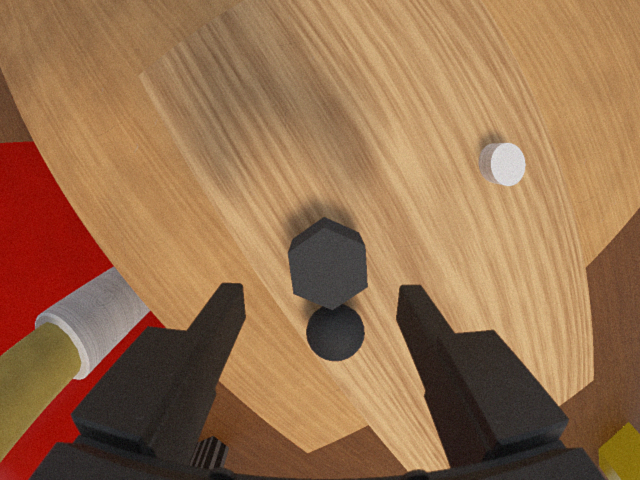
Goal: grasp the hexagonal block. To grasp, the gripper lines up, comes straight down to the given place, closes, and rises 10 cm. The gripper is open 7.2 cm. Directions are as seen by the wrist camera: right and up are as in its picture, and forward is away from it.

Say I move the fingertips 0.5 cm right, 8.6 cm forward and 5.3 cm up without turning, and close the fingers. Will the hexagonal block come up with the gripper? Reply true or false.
false
